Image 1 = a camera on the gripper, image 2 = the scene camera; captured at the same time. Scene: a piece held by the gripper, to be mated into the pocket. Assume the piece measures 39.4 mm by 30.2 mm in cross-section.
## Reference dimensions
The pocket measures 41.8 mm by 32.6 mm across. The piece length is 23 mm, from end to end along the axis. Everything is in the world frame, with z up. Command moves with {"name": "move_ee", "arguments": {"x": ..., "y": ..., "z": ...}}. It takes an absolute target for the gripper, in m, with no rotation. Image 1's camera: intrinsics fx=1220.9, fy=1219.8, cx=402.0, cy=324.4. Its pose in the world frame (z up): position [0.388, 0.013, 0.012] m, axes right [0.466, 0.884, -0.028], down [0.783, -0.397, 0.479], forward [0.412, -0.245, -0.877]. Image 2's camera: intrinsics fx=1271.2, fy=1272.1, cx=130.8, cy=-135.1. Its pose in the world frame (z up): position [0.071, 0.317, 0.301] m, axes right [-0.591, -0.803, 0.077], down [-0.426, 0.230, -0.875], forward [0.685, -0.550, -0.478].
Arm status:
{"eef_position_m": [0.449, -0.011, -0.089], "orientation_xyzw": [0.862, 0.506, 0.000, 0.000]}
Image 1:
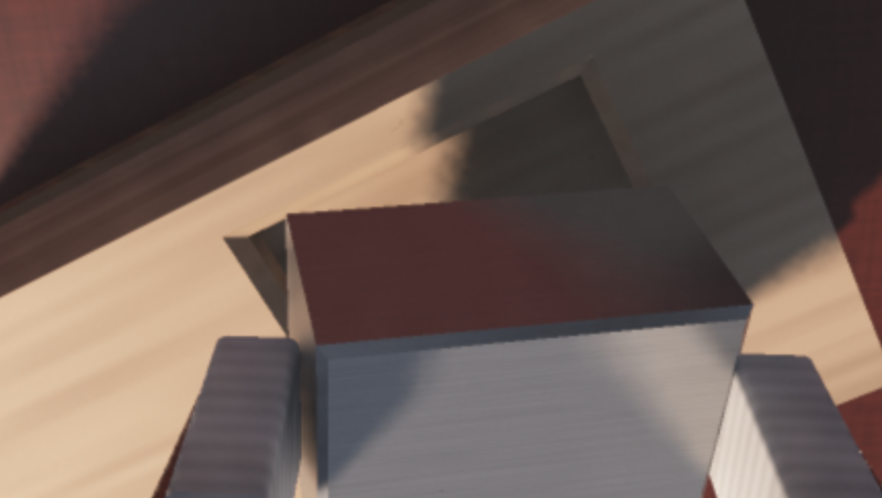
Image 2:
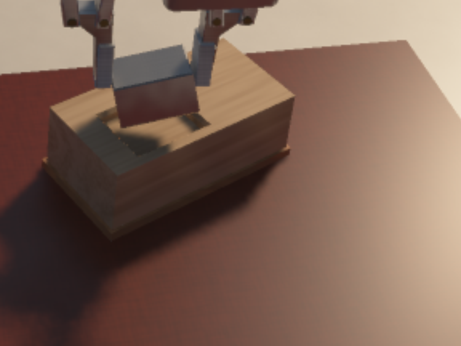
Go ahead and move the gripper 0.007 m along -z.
{"name": "move_ee", "arguments": {"x": 0.449, "y": -0.011, "z": -0.096}}
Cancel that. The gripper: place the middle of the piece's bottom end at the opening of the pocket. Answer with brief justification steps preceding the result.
Now at [0.449, -0.011, -0.089]
Move by [0.001, 0.000, -0.010]
x: 0.449 + 0.001 = 0.450
y: -0.011 + 0.000 = -0.011
z: -0.089 - 0.010 = -0.099
Final answer: {"name": "move_ee", "arguments": {"x": 0.450, "y": -0.011, "z": -0.099}}
